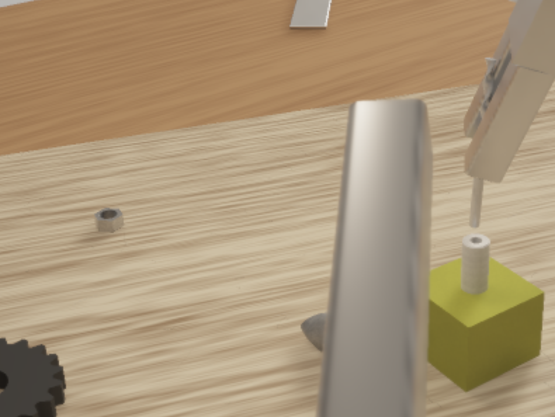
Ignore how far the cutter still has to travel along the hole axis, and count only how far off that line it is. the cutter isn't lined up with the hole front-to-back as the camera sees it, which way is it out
back, away from the camera
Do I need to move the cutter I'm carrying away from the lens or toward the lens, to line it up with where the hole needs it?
I need to move it toward the lens.
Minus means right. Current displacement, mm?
0.8 mm
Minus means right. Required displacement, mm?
-0.8 mm
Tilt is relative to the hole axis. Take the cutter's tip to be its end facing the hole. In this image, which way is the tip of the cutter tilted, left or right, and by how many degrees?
Left, 3 degrees
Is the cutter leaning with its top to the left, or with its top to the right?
Top to the right
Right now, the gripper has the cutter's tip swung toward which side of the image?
Left
